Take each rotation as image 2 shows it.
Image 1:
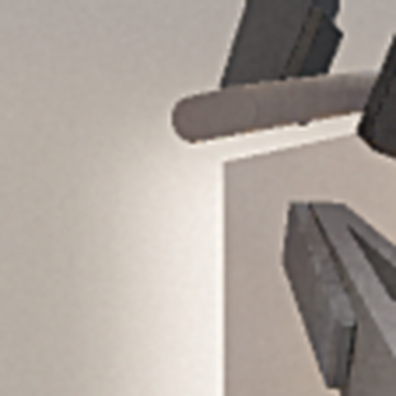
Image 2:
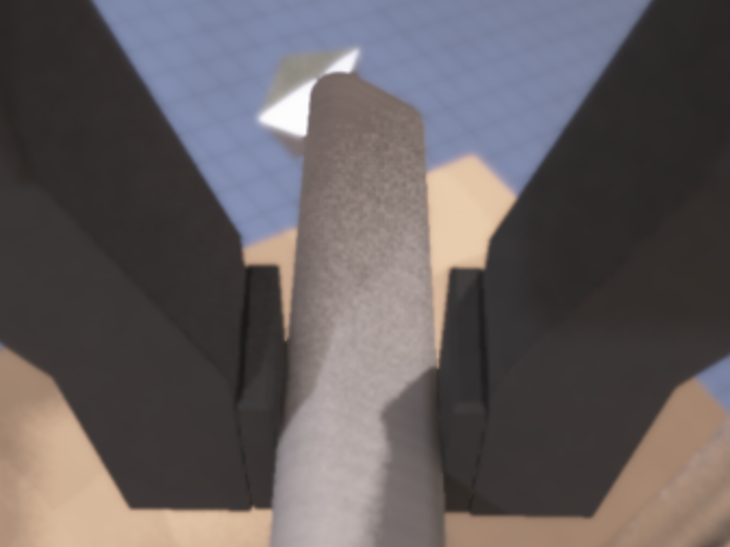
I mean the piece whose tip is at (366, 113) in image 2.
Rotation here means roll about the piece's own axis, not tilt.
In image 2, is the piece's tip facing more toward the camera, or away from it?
Away

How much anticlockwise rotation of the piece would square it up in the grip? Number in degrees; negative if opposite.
29.6

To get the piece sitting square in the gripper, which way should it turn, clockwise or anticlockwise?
Anticlockwise
